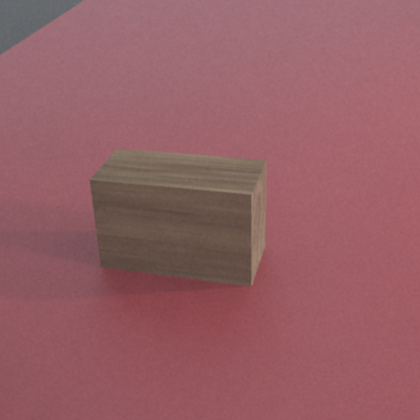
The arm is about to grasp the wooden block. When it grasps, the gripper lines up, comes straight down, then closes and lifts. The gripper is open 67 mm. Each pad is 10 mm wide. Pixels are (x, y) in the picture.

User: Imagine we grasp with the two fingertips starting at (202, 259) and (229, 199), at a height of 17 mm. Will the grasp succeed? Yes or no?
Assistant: Yes
